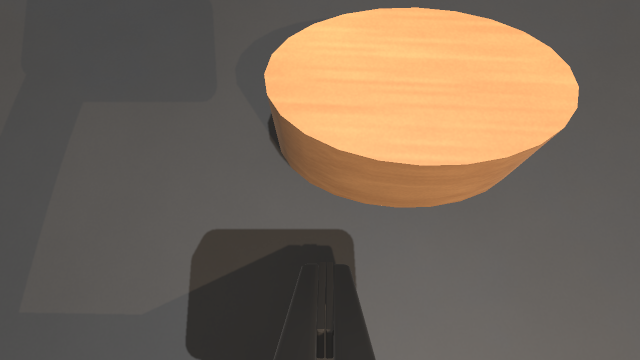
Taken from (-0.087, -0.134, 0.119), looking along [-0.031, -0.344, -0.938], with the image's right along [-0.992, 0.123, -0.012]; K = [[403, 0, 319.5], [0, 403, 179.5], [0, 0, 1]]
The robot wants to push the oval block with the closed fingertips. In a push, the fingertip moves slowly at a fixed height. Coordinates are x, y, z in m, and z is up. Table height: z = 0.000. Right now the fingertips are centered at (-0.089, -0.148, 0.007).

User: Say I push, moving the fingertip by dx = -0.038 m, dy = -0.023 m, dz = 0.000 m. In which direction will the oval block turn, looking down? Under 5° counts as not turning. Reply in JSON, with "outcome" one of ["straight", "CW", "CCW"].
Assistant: {"outcome": "CCW"}
